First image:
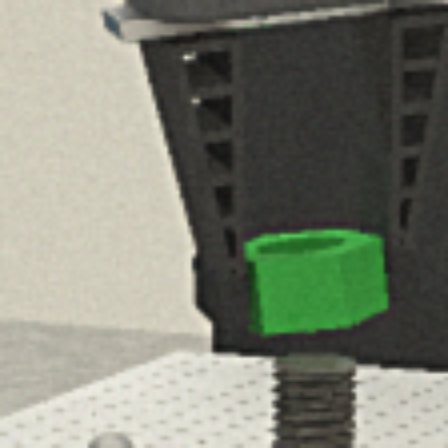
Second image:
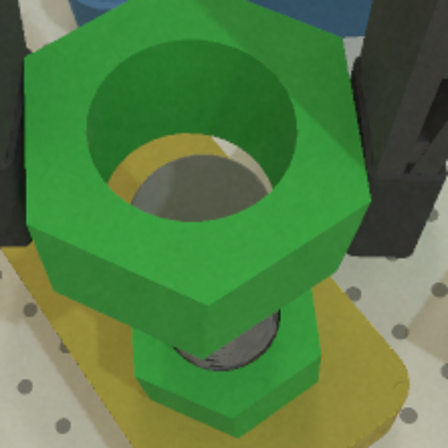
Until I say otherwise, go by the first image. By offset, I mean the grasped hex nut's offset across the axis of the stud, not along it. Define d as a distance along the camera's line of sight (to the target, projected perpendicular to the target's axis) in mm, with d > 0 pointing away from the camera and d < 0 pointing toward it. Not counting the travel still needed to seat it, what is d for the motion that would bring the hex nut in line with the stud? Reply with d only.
-5
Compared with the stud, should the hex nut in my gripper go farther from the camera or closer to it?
It should go closer to the camera.
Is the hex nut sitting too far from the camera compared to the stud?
Yes
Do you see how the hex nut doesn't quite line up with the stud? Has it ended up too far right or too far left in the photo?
It's ended up too far left.
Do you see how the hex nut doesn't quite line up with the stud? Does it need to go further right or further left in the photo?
It needs to go further right.
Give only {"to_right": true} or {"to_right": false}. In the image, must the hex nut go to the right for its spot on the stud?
{"to_right": true}
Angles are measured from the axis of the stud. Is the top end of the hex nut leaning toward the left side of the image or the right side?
Left side
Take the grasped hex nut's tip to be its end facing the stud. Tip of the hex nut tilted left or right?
Right
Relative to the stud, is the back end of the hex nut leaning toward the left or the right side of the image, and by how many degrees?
Toward the left side, 7 degrees
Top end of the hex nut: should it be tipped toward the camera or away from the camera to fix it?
away
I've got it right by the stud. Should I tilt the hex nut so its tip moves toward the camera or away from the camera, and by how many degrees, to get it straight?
Tip toward the camera, 3°
